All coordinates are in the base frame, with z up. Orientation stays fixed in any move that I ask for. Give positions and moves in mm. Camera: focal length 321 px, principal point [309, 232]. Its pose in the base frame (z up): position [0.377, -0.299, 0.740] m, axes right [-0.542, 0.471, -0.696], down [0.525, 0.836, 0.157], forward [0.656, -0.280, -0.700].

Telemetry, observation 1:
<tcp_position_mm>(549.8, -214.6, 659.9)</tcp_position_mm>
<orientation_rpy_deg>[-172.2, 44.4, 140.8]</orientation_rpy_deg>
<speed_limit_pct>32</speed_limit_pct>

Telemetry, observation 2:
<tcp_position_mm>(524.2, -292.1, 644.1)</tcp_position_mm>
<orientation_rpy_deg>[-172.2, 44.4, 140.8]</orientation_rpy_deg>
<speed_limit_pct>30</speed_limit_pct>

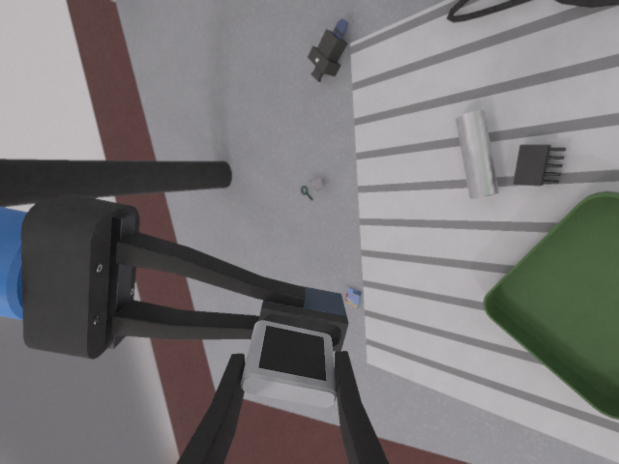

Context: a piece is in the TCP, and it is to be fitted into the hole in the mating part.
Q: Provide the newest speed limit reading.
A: 30%

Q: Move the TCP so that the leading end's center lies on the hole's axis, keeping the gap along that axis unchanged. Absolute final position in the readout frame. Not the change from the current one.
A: (523.6, -287.4, 640.4)
